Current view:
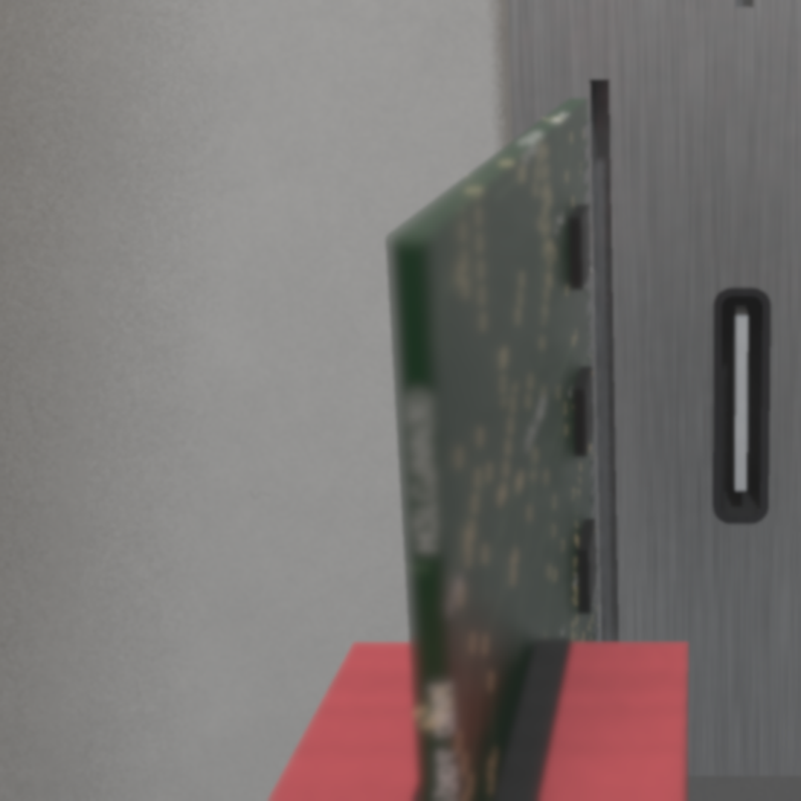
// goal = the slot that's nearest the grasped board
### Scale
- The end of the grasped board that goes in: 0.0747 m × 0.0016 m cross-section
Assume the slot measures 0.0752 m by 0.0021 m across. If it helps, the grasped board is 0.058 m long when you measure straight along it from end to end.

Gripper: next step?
It's lined up and straight, so slide it straight in.
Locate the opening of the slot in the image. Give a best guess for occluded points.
(605, 408)
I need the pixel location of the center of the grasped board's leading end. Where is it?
(587, 485)
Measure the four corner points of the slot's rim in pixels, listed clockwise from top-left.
(590, 89), (609, 89), (619, 692), (602, 692)
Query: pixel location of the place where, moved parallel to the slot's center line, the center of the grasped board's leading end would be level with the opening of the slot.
(606, 407)
